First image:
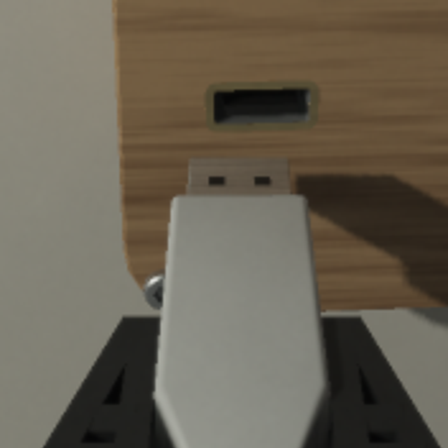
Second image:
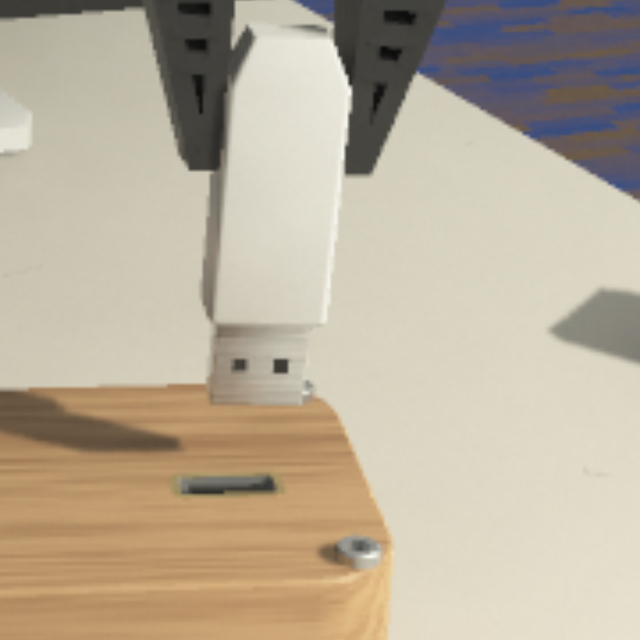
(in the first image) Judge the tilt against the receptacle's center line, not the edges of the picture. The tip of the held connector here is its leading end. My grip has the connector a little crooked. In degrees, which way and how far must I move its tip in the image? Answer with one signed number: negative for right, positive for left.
2.6°
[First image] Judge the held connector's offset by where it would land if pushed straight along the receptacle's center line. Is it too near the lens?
No
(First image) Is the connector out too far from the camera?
Yes
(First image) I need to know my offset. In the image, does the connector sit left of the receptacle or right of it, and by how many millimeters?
Left of it, 3.9 mm
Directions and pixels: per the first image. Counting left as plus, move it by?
-3.9 mm
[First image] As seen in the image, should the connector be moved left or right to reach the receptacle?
Right
